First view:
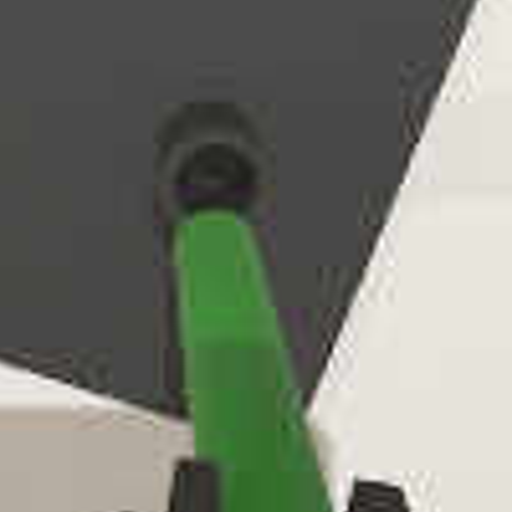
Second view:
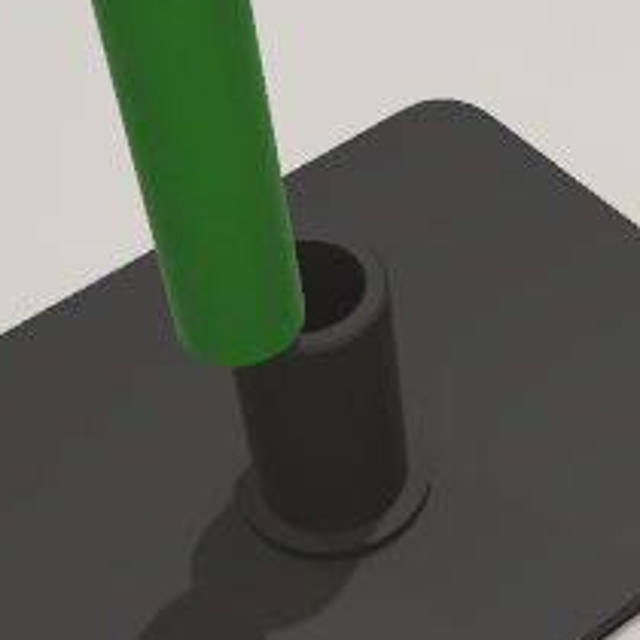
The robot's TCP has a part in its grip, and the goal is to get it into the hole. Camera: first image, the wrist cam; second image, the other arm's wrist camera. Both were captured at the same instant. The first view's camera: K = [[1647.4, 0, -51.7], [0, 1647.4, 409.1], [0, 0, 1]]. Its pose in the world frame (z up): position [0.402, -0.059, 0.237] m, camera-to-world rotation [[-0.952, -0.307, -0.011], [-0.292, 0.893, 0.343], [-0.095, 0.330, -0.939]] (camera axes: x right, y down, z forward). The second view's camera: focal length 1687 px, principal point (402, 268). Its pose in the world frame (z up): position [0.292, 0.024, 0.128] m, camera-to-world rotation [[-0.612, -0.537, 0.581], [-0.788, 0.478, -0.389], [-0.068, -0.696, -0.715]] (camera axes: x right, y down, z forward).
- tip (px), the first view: (214, 248)
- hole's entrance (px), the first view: (215, 184)
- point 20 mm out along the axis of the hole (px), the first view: (225, 220)
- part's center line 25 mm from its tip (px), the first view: (224, 302)
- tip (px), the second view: (240, 317)
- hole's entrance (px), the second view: (302, 286)
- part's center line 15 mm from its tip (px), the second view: (210, 176)
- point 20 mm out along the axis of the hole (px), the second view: (272, 98)
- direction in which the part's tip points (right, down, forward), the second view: [0.08, 0.70, 0.71]
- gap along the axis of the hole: 3.1 mm
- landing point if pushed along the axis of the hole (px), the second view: (246, 344)
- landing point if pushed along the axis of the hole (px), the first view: (212, 242)

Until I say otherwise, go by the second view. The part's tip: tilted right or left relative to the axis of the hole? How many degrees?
1° right

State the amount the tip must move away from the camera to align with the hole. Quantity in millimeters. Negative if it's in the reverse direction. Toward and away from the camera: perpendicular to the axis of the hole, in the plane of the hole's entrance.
5.2
